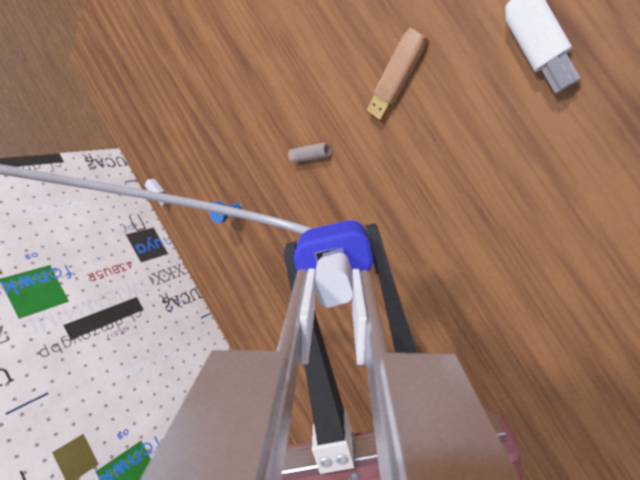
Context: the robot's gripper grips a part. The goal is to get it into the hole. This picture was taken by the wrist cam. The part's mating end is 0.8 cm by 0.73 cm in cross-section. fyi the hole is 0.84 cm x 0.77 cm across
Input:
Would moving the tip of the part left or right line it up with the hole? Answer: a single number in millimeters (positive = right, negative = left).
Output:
-2.9
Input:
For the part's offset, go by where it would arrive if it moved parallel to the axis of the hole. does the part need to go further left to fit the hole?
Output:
yes
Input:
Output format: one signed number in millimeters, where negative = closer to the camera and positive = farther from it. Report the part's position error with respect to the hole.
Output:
-0.8
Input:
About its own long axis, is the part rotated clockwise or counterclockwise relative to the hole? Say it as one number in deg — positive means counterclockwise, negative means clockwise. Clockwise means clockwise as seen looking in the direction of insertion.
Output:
5
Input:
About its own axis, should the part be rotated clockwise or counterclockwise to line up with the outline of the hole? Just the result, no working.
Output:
Clockwise
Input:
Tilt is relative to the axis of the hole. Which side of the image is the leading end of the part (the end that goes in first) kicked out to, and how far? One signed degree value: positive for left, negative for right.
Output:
-2°
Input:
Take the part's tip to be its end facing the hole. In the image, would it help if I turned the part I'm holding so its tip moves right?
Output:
No
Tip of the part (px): (335, 259)
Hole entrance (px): (328, 260)
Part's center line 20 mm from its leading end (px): (334, 276)
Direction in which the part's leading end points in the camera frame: [0.05, -0.25, 0.97]
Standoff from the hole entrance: 1.1 mm
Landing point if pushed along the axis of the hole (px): (335, 258)
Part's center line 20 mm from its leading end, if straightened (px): (336, 278)
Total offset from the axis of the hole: 3.0 mm
